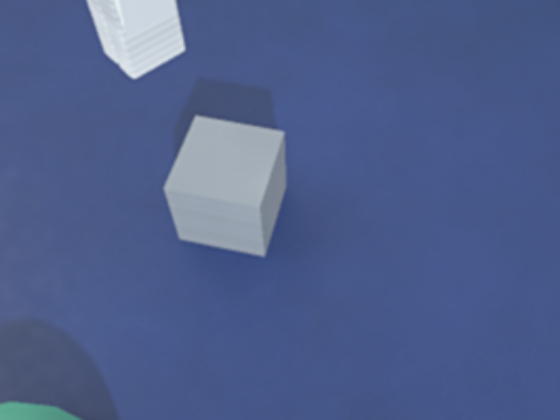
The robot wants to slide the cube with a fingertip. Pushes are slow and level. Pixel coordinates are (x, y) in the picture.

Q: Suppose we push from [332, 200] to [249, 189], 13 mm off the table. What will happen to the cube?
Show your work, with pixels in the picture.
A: In the picture, it goes mostly left.
The center of mass is at [230, 186].
The push's line passes through the center of mass.
Pushing left, through the center of mass, slides it with almost no turn.
Answer: It slides along with almost no turn.
